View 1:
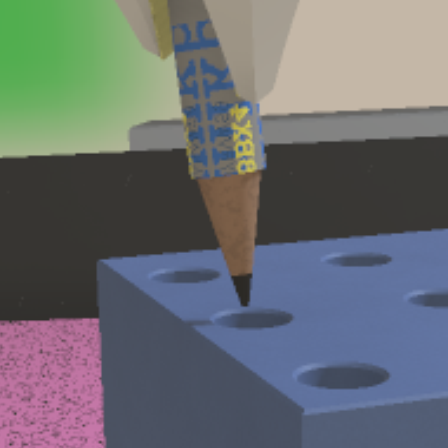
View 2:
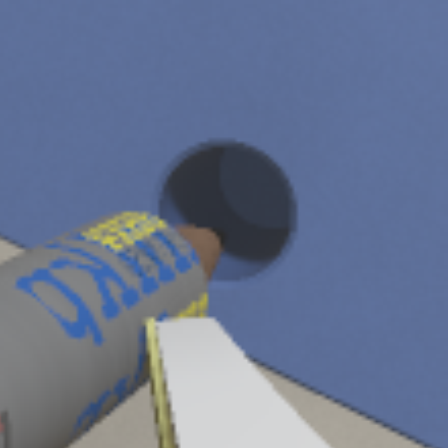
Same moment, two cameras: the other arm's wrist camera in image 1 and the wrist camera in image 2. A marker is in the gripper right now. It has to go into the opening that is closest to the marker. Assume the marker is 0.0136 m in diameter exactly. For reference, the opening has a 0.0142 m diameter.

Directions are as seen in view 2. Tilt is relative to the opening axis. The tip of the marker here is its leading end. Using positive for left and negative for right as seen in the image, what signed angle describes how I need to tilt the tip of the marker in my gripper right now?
7.7°
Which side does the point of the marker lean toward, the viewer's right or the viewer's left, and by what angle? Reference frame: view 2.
The viewer's right, 7.7°
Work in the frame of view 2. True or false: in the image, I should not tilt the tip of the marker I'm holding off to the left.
False
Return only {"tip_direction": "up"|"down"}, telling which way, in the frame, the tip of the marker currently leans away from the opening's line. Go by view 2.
{"tip_direction": "up"}
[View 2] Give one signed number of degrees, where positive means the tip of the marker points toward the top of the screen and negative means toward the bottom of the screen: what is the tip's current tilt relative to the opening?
2.1
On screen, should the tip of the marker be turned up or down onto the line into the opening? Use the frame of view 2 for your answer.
down
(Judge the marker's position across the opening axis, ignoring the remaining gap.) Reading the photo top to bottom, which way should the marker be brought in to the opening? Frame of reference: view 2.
Toward the top
